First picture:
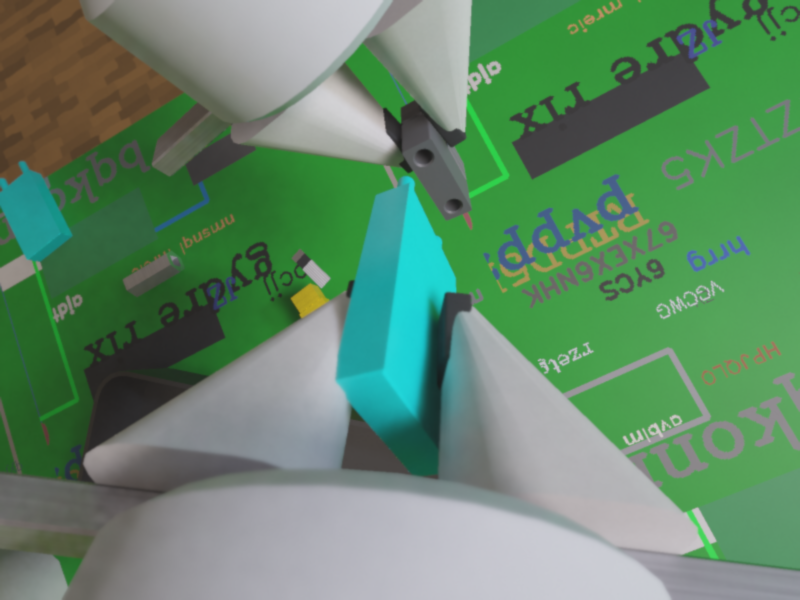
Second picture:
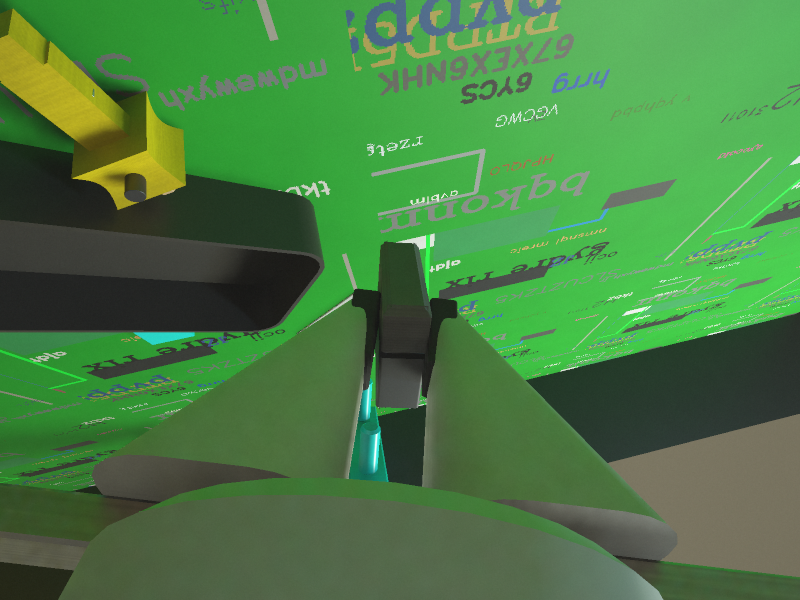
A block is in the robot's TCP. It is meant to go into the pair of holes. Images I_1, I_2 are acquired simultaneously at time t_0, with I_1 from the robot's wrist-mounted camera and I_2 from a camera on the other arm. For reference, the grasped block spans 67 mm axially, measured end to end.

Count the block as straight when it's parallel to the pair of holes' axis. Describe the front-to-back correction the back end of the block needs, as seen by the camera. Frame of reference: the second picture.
Leaning away from the camera
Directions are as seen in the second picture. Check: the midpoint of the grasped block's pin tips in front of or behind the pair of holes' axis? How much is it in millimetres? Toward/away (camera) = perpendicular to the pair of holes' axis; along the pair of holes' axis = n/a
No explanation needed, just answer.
2.0 mm in front
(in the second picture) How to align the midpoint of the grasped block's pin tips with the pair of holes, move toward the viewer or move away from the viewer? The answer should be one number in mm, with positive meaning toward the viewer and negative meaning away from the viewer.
-2.0
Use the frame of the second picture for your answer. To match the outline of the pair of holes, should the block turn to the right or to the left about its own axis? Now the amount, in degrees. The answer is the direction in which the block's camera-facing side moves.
5° left
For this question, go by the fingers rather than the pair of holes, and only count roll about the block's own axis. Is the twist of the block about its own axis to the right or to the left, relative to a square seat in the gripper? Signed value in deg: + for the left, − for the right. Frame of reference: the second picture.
30
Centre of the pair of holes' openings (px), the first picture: (439, 183)
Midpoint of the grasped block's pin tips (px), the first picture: (420, 213)
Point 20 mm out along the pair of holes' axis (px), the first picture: (445, 232)
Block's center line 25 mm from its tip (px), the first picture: (415, 270)
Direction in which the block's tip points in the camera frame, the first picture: [0.08, -0.67, 0.73]
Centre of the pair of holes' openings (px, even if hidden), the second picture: (394, 361)
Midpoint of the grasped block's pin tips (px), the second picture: (367, 400)
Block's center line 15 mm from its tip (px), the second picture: (363, 451)
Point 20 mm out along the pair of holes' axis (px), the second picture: (388, 422)
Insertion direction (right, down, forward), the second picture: [0.08, -0.84, -0.54]
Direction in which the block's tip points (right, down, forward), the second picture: [0.08, -0.93, -0.36]
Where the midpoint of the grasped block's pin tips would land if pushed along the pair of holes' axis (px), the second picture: (369, 366)
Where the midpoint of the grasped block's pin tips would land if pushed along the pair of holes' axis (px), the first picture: (418, 187)
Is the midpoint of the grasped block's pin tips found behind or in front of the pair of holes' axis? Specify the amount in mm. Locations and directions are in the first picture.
0.6 mm behind
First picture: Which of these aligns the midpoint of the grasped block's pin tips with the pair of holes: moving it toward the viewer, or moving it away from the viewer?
Toward
